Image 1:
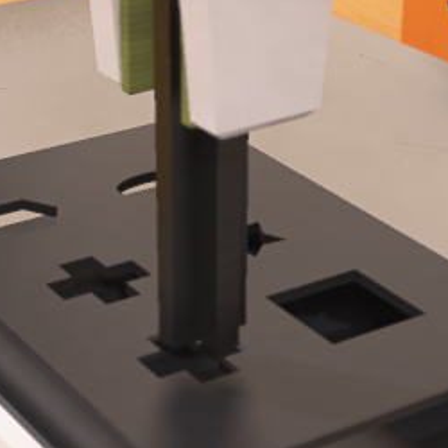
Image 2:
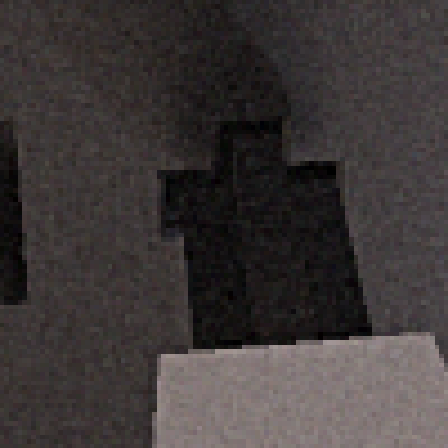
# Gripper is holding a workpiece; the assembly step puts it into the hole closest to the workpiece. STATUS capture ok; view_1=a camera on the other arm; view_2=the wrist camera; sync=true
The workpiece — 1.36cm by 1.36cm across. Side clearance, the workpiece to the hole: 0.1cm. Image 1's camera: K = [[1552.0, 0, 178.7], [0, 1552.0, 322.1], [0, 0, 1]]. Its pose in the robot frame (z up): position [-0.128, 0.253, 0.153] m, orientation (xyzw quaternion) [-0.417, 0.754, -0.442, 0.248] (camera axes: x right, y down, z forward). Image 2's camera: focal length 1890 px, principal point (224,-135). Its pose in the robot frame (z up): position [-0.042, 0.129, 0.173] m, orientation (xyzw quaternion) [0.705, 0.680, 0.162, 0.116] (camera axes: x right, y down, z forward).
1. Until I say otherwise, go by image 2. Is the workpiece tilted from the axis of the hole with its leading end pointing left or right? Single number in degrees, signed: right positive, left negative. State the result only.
0

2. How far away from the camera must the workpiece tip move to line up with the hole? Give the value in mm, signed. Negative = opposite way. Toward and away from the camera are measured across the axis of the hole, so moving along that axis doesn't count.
3.3

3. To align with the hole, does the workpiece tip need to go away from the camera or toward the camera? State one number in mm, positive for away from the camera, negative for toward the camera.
3.3

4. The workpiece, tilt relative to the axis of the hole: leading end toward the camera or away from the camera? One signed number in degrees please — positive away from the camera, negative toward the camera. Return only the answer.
0
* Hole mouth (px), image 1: (192,353)
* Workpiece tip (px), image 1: (202,331)
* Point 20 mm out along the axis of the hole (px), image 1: (192,240)
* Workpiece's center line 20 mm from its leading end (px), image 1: (202,213)
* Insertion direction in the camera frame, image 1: [0.00, 0.87, 0.49]
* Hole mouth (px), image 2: (251,200)
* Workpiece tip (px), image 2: (259,203)
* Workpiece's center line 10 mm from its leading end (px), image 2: (270,271)
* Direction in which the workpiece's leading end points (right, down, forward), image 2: [-0.07, -0.39, 0.92]
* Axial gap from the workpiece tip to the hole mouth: 5.8 mm
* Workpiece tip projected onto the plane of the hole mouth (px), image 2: (253,168)
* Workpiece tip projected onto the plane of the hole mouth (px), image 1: (202,363)

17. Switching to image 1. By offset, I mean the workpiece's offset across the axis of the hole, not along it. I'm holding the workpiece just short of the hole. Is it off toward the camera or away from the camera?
It's off toward the camera.

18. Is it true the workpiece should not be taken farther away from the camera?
No
